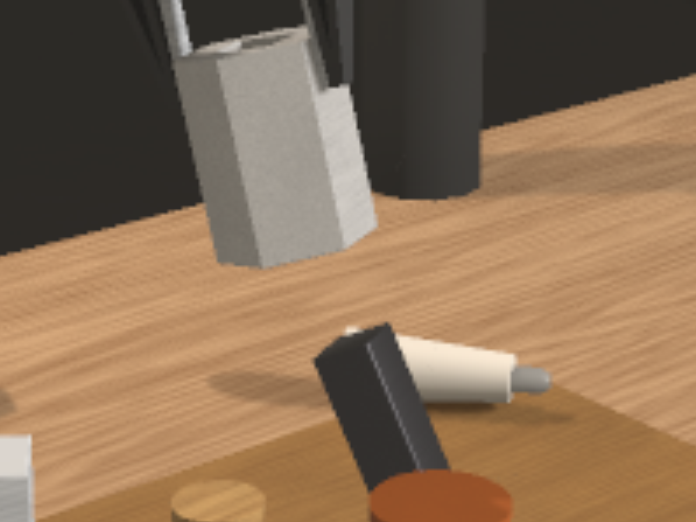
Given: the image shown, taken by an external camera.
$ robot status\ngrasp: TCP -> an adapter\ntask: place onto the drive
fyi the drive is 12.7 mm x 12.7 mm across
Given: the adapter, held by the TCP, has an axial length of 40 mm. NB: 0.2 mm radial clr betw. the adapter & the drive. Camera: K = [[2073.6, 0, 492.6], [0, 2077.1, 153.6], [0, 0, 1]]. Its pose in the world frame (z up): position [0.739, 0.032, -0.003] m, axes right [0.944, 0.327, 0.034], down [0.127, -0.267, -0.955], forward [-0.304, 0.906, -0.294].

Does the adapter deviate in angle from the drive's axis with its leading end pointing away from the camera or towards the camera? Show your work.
If it were straight, the adapter would be seen about 82° from end-on
It's seen about 78° from end-on
Its rear end leans 82 - 78 = 4° towards the camera, so its leading end points away from the camera
Answer: Away
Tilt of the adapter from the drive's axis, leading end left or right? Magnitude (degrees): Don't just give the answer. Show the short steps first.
Leading end at (298, 245)
30 mm back along its center line: (265, 93)
If it were straight, that would be at (237, 101)
The difference has a component of 28.6 px right
At about 5.31 px/mm, that's 28.6 / 5.31 = 5.4 mm
Its rear end leans asin(5.4 / 30) = 10° that way, so its leading end points left
Answer: Left, 10°
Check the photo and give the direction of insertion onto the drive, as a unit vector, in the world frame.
[0.43, 0.00, -0.90]
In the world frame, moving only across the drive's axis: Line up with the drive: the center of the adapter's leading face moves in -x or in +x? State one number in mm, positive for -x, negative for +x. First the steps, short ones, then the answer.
Move right ≈ 2.3 mm, along [0.79, 0.49, 0.37]
Move away from the camera ≈ 2.7 mm, along [-0.45, 0.87, -0.21]
x: 2.3 × 0.79 + 2.7 × -0.45 = 0.6 mm
Answer: -0.6
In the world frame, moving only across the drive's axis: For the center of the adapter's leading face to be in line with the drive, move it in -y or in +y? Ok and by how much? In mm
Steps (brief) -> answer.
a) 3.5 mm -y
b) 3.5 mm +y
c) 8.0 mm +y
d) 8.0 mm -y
Move right ≈ 2.3 mm, along [0.79, 0.49, 0.37]
Move away from the camera ≈ 2.7 mm, along [-0.45, 0.87, -0.21]
y: 2.3 × 0.49 + 2.7 × 0.87 = 3.5 mm
Answer: b
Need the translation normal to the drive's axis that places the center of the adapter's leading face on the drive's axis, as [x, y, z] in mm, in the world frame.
[0.6, 3.5, 0.3]
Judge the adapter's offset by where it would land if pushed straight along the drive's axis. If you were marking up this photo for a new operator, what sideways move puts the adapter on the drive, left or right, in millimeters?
Right, 2.3 mm
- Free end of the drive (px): (351, 340)
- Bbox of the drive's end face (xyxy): [310, 321, 391, 360]
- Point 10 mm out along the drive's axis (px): (331, 294)
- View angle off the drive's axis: 79°
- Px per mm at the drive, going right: 5.2
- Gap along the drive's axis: 21.7 mm
